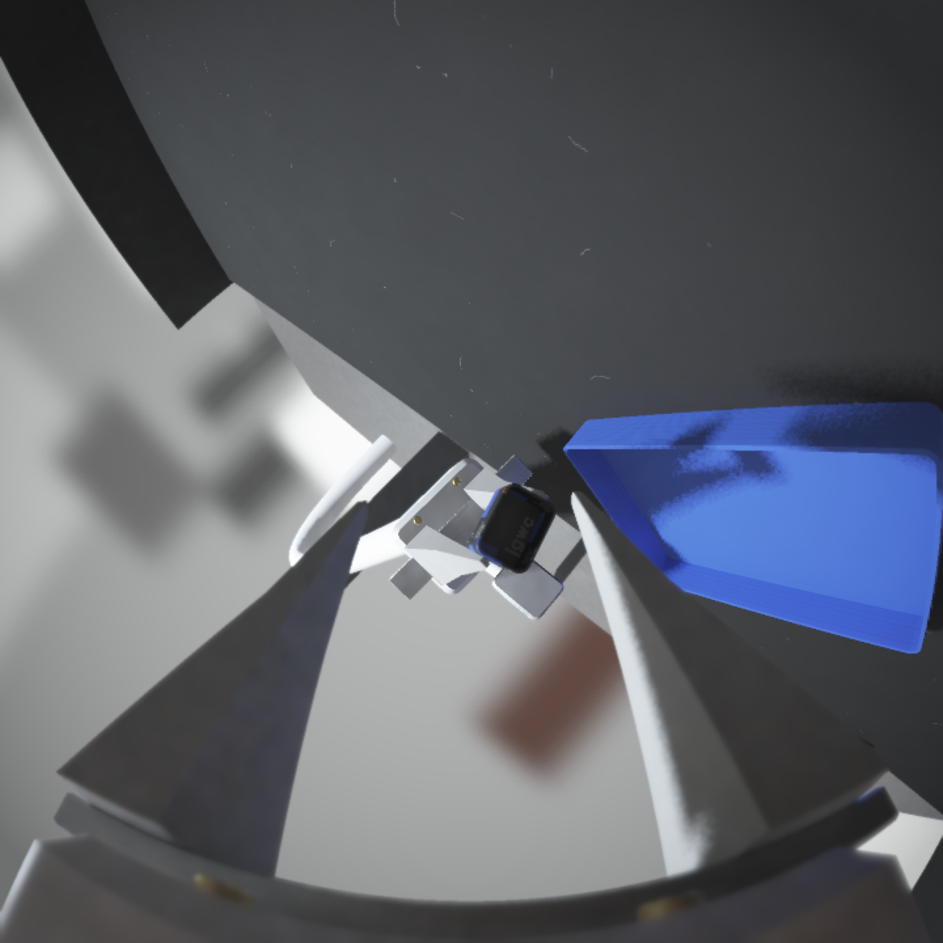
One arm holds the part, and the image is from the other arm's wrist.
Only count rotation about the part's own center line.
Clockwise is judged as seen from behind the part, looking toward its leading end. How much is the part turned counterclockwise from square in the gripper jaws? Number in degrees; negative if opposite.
-16
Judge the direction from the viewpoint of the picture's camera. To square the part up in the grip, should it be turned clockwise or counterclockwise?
Clockwise
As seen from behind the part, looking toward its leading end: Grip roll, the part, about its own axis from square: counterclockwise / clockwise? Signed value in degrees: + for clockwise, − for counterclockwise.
16
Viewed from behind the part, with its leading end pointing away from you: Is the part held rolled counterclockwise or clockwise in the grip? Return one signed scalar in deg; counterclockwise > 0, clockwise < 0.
-16
